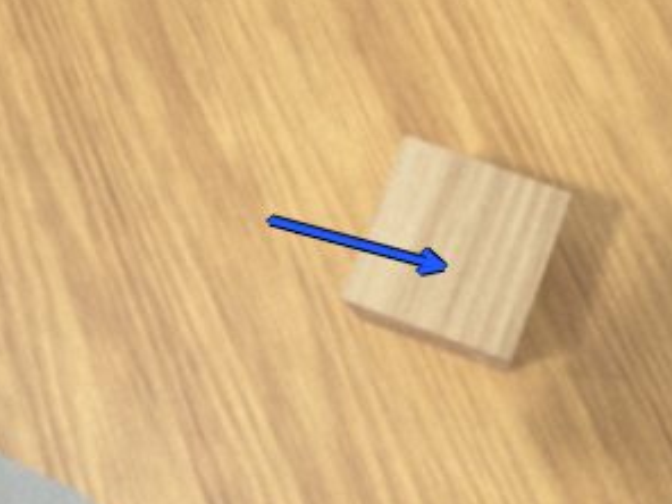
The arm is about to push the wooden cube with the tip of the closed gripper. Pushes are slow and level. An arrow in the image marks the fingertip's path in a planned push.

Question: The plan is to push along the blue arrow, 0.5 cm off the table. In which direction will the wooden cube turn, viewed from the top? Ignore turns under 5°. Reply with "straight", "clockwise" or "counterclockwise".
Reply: straight
